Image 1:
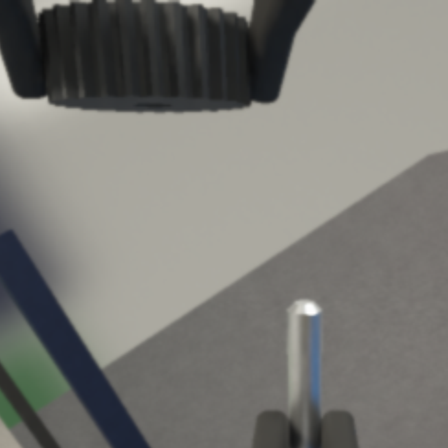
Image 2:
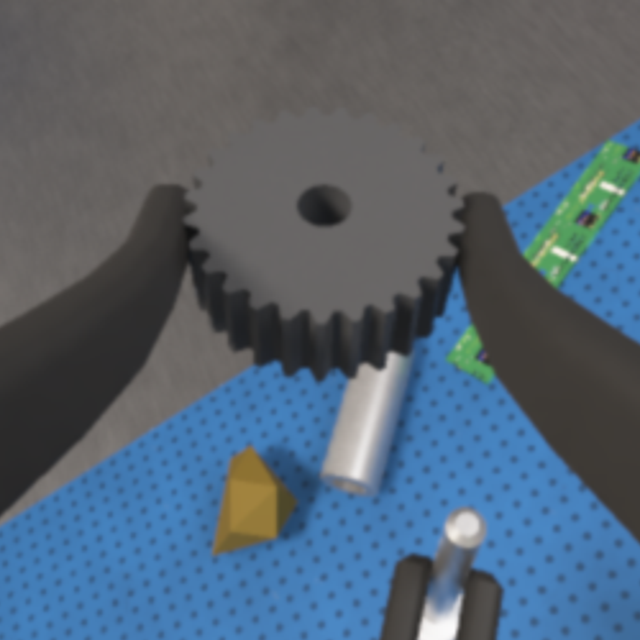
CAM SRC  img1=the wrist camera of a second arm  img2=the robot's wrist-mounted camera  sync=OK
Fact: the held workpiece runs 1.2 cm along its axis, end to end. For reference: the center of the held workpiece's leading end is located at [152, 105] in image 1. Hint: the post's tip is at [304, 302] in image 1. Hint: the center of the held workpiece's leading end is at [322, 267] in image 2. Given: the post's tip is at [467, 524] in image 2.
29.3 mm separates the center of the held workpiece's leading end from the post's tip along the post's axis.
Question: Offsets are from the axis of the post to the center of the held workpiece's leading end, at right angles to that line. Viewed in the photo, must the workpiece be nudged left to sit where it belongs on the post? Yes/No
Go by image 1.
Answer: No
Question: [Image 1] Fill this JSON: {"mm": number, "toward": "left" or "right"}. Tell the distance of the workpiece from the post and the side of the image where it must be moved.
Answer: {"mm": 23.5, "toward": "right"}
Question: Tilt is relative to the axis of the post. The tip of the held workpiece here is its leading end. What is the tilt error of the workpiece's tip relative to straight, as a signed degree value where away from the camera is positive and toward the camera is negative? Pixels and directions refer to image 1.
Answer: -4°
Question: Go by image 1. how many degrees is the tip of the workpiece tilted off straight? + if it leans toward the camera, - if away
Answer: +4°
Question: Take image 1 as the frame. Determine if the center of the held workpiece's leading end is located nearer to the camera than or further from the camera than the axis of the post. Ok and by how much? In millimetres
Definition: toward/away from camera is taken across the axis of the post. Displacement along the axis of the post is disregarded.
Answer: further, 20.0 mm
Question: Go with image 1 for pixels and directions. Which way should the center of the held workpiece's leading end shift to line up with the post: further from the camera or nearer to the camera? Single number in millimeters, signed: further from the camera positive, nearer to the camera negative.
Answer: -20.0
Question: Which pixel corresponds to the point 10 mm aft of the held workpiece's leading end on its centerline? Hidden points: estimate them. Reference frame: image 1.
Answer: [147, 37]
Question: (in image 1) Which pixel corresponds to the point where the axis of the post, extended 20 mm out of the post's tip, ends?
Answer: [303, 171]
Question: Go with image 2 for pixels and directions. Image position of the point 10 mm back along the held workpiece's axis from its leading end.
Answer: [324, 218]
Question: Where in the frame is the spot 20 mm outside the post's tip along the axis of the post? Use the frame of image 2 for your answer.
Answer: [487, 469]
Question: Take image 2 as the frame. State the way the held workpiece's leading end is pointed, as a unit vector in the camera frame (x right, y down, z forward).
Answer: [-0.02, 0.62, 0.78]
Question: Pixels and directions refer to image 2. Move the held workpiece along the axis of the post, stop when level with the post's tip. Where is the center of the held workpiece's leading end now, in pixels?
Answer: [321, 372]
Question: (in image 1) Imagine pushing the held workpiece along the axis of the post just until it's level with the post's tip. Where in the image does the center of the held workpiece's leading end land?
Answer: [167, 280]
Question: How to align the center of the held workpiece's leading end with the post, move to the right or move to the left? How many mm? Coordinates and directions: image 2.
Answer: right, 24.2 mm
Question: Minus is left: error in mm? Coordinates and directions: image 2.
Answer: -24.2 mm
